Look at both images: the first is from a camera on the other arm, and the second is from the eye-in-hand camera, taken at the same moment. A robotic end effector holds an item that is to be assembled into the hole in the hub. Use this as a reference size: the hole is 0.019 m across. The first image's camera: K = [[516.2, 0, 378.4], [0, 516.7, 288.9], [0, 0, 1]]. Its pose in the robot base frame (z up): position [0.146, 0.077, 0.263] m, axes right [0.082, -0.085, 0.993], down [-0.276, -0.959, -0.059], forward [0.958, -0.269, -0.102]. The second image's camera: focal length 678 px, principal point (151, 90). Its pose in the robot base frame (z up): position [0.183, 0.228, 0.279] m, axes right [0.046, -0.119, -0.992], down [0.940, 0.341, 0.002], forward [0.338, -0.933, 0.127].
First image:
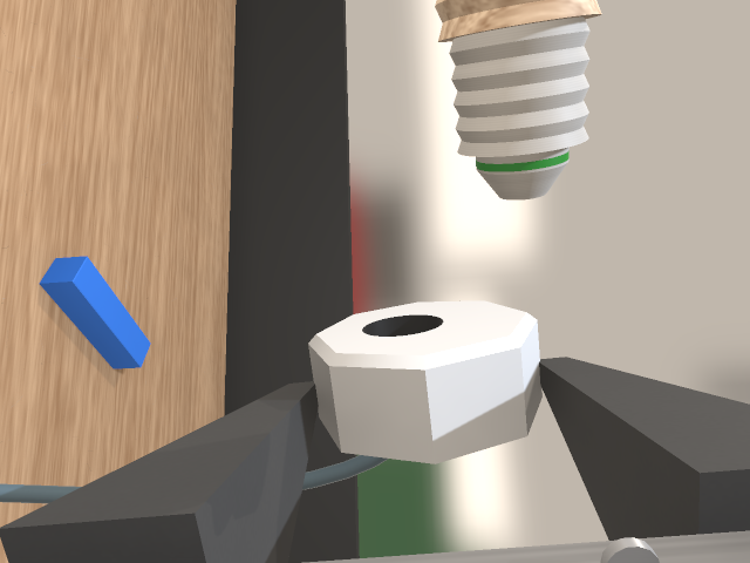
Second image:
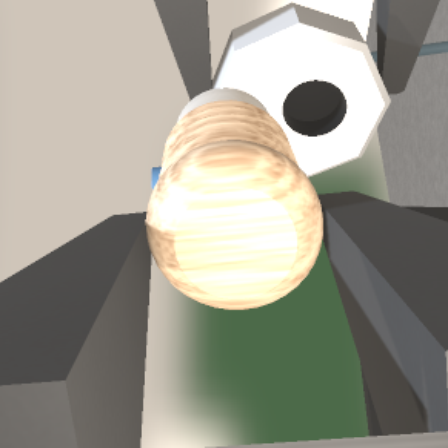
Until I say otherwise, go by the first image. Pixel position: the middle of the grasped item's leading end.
(522, 194)
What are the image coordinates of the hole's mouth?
(402, 325)
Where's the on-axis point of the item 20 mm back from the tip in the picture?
(518, 87)
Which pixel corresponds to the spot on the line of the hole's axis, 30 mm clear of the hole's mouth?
(387, 194)
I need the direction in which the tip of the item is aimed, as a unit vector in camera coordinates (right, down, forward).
[0.14, 0.92, 0.38]
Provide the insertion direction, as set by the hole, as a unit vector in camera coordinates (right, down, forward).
[0.12, 0.98, 0.17]
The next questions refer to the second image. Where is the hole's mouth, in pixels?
(314, 108)
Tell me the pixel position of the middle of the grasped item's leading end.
(223, 124)
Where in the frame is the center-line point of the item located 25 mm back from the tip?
(226, 155)
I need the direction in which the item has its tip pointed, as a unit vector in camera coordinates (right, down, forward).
[0.08, -0.22, 0.97]
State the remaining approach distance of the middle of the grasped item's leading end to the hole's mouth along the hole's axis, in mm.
26.8 mm
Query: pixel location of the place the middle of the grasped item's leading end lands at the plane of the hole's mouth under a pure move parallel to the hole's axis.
(221, 81)
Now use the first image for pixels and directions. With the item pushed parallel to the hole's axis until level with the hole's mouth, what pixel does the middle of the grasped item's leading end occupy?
(531, 324)
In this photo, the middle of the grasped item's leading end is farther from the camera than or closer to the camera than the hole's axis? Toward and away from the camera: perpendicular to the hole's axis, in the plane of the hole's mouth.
closer
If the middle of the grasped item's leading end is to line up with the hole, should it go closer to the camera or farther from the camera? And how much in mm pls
8.3 mm farther
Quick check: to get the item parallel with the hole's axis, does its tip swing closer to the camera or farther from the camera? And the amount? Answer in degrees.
13 degrees closer
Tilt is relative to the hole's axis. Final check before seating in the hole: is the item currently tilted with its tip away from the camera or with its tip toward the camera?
It is tilted with its tip 13° away from the camera.
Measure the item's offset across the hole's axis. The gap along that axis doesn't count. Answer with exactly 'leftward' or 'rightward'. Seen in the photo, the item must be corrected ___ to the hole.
leftward
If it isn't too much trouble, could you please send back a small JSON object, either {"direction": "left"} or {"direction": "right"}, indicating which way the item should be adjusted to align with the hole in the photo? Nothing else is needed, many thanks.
{"direction": "left"}
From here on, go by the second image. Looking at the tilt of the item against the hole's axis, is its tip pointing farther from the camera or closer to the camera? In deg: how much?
12 degrees farther
